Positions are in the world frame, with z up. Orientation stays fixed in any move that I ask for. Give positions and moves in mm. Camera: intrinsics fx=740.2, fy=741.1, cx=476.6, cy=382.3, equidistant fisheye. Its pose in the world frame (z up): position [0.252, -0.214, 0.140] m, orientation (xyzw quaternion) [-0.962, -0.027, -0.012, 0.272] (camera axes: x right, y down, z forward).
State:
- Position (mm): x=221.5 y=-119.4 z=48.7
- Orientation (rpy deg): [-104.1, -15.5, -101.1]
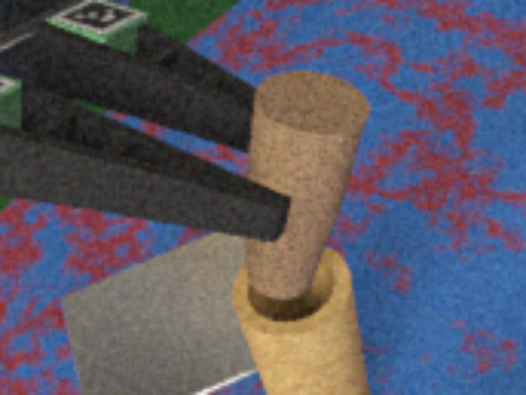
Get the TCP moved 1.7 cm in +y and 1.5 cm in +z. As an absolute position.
x=221.5 y=-102.4 z=63.7

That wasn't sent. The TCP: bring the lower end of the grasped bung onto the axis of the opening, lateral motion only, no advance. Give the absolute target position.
x=222.0 y=-116.8 z=48.7

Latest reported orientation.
[-104.1, -15.5, -101.1]
